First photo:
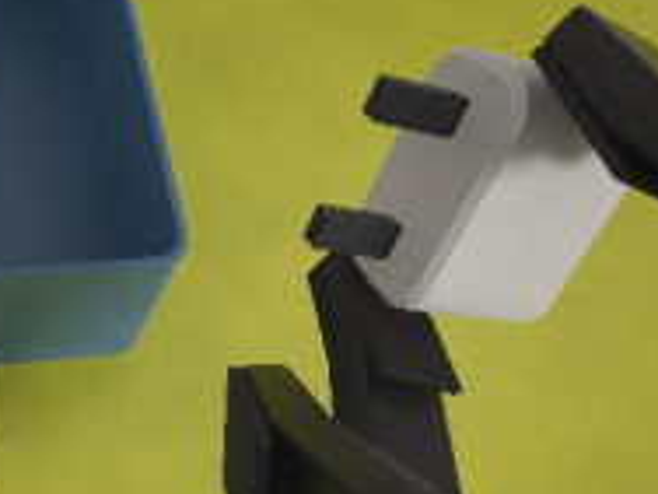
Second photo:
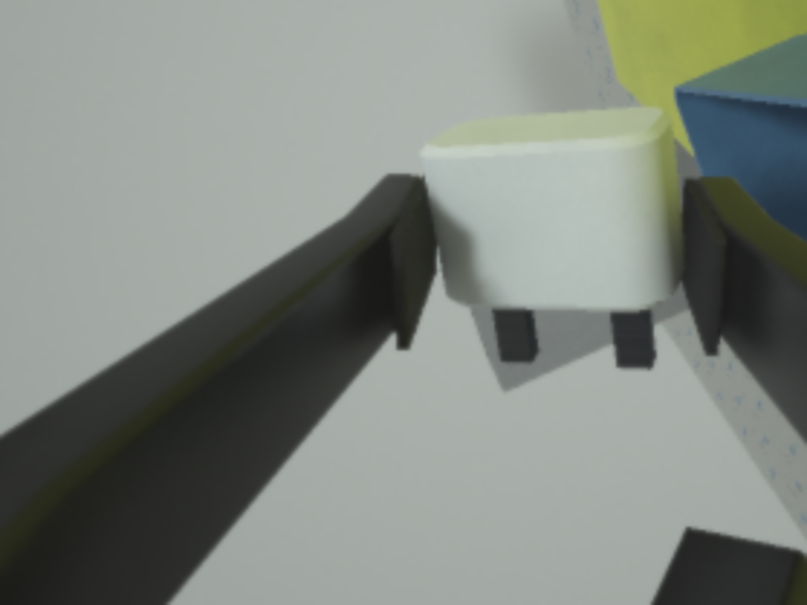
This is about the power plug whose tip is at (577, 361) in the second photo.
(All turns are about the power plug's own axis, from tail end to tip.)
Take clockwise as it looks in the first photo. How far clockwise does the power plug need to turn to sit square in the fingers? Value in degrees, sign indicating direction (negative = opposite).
+17
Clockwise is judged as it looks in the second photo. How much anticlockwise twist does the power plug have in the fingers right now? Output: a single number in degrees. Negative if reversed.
-17
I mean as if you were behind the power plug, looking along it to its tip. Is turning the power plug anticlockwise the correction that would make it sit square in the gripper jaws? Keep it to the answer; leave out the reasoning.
Yes
